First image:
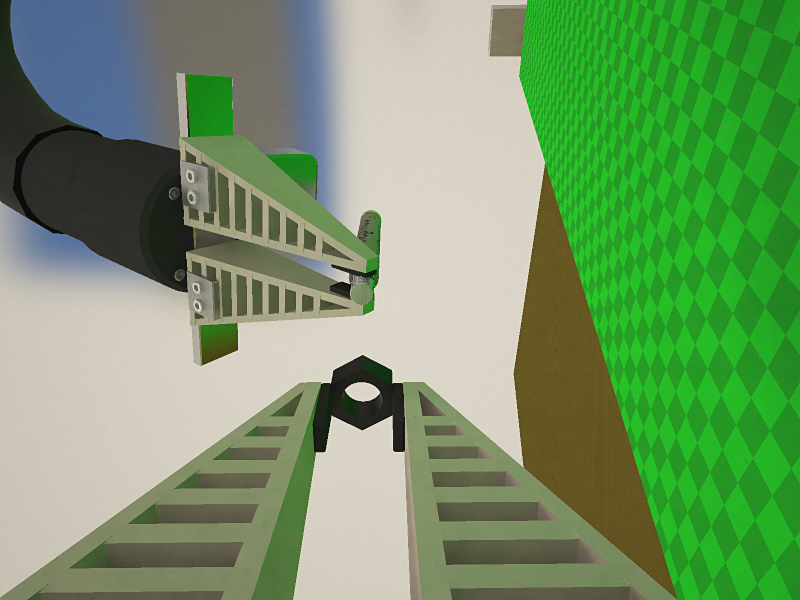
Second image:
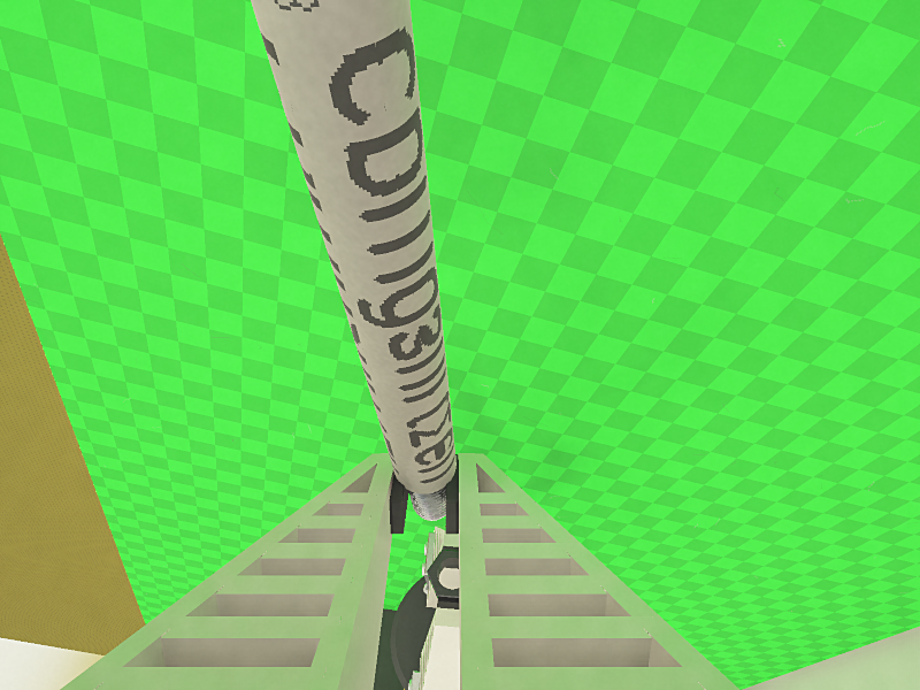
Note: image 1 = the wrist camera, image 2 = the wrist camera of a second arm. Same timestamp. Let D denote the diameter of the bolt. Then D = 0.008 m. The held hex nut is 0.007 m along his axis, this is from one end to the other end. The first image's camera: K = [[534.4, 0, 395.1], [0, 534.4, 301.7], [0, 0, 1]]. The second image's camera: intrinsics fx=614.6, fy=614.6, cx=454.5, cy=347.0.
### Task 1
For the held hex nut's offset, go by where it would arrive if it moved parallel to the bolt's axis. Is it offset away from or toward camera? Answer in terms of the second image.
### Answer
Away
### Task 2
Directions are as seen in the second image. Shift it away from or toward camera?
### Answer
Toward
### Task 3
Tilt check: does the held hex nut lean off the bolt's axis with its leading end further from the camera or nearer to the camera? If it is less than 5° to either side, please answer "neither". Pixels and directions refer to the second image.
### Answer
neither
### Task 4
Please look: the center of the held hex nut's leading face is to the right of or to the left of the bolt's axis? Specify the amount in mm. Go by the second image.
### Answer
Right, 1.5 mm
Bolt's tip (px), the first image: [361, 294]
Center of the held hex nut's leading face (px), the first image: [363, 384]
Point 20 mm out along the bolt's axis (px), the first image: [358, 317]
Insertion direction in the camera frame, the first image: [-0.02, -0.35, 0.94]
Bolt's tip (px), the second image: [432, 501]
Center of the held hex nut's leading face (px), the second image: [452, 573]
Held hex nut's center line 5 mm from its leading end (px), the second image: [453, 577]
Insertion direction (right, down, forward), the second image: [-0.04, -0.58, -0.82]
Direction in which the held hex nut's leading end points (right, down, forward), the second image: [-0.04, -0.58, -0.82]
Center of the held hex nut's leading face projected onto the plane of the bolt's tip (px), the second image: [438, 488]
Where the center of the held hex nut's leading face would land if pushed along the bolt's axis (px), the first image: [370, 292]
